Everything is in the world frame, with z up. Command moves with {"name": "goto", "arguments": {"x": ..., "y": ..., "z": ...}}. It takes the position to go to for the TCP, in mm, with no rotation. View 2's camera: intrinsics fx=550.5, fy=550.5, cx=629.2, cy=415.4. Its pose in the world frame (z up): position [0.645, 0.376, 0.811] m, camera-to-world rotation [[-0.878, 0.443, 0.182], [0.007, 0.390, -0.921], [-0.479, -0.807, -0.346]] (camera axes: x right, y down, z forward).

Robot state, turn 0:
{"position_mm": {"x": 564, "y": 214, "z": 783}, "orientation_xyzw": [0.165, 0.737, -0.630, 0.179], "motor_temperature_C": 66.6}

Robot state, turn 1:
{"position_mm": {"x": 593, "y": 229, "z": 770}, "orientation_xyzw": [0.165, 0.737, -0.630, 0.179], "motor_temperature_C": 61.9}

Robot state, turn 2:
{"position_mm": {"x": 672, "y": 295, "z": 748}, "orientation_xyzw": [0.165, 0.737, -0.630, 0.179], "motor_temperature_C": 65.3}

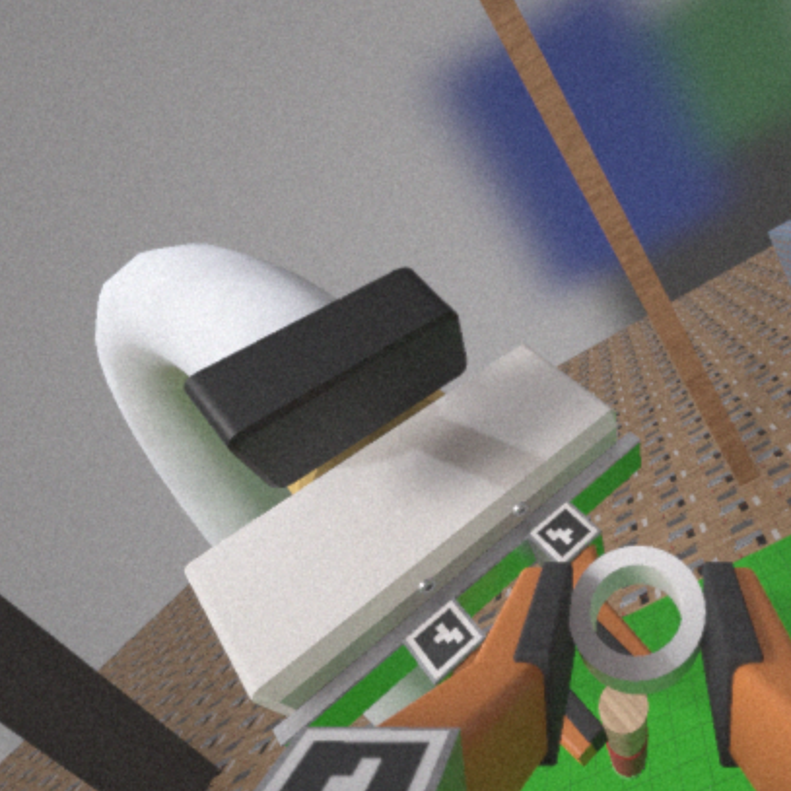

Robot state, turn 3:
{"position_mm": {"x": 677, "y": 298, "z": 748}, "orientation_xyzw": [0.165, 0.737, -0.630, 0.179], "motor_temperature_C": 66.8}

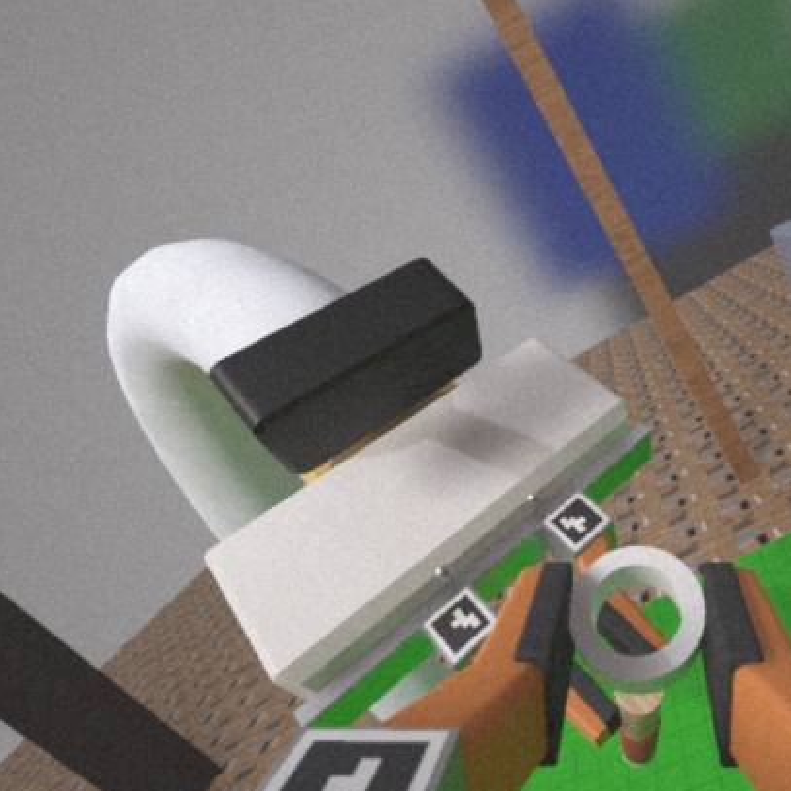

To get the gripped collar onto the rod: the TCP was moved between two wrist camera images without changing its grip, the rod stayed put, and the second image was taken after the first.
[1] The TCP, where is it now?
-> {"x": 677, "y": 298, "z": 748}

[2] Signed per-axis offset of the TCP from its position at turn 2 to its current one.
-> {"x": 5, "y": 3, "z": 0}

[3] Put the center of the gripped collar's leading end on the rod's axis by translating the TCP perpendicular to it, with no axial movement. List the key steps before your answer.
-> Now at {"x": 677, "y": 298, "z": 748}
Move by {"x": 0, "y": -1, "z": 0}
x: 677 + 0 = 677
y: 298 - 1 = 297
z: 748 + 0 = 748
Answer: {"name": "goto", "arguments": {"x": 677, "y": 297, "z": 748}}

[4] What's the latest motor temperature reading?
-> 66.8 C

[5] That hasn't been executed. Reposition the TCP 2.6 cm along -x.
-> {"name": "goto", "arguments": {"x": 651, "y": 298, "z": 748}}
